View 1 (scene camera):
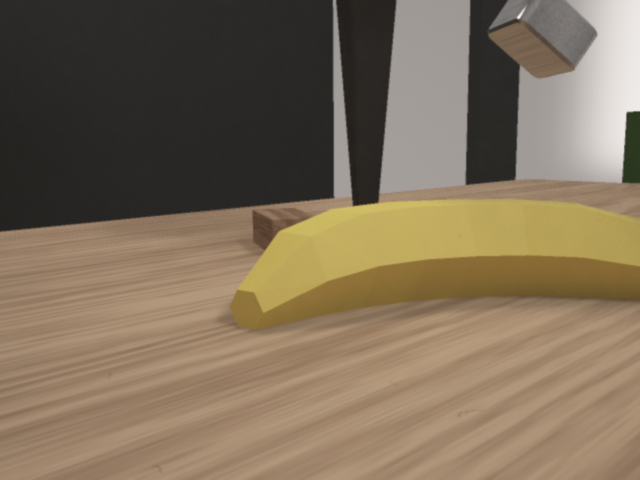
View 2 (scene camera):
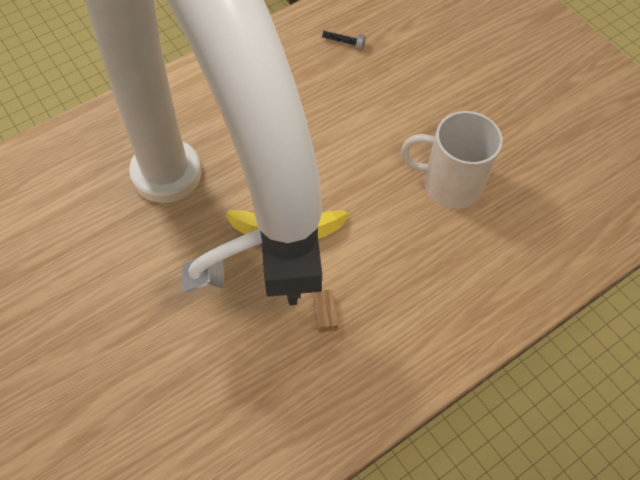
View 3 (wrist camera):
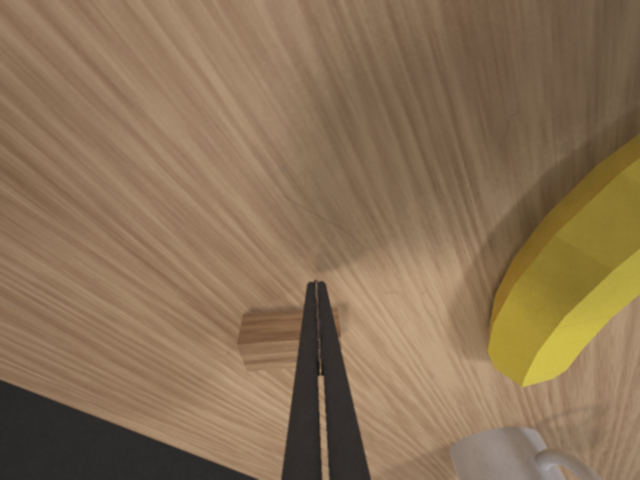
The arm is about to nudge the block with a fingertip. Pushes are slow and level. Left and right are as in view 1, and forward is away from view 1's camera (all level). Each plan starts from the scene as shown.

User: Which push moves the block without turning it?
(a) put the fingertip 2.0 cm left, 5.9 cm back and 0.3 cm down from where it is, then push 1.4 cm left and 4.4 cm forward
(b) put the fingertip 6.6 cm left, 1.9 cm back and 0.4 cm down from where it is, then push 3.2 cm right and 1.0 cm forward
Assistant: (a)

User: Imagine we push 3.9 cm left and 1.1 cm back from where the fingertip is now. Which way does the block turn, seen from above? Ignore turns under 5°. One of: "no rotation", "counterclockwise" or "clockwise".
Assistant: clockwise

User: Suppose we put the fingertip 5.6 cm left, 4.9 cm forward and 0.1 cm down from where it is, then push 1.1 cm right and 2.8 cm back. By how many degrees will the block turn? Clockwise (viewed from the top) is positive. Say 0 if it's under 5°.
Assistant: 0

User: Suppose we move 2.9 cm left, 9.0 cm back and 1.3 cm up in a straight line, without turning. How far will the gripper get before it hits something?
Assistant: All the way

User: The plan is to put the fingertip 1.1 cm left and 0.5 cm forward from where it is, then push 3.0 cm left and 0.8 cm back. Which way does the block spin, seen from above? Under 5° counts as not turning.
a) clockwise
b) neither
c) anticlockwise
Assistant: a

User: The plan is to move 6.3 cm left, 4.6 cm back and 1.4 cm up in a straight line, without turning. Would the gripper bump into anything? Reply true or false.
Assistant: true
